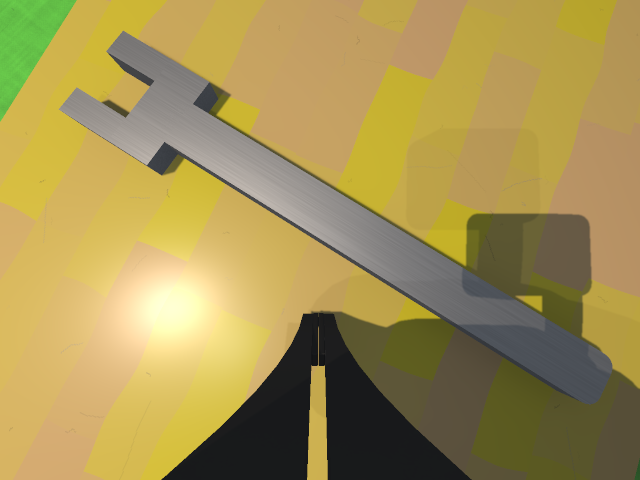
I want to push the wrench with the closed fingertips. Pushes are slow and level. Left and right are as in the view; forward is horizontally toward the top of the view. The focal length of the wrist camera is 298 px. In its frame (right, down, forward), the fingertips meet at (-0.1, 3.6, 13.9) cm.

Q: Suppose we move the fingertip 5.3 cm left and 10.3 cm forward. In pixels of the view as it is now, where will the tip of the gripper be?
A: (216, 112)

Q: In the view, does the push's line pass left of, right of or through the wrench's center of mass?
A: Left of it

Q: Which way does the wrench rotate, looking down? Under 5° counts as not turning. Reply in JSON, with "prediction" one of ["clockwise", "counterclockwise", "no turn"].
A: {"prediction": "clockwise"}
